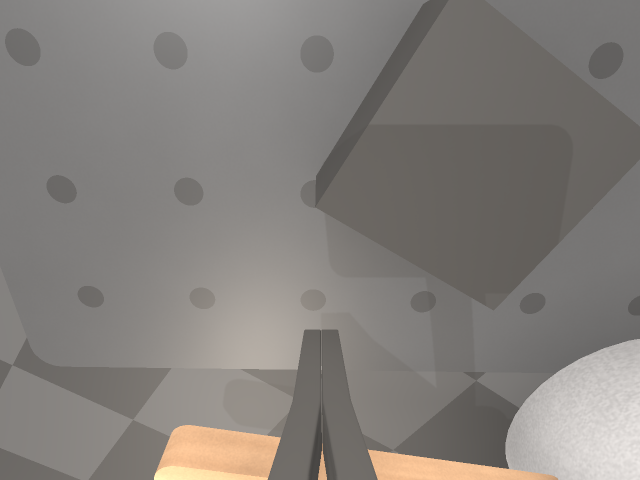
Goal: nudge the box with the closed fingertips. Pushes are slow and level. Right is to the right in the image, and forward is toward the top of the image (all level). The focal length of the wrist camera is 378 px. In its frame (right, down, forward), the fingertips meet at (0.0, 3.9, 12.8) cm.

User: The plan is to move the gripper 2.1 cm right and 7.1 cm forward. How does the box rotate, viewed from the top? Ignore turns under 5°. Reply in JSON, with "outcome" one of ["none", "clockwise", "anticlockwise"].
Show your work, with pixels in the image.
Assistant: The push goes from (321, 353) to (400, 141).
In the image, it goes mostly up.
The center of mass is at (459, 161). Projected to the push's height, it's at (468, 167).
The push's line passes left of the center of mass.
Pushing up, left of the center of mass, turns it clockwise.
Answer: {"outcome": "clockwise"}

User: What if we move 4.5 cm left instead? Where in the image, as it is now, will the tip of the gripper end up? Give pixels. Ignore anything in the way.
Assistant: (187, 354)
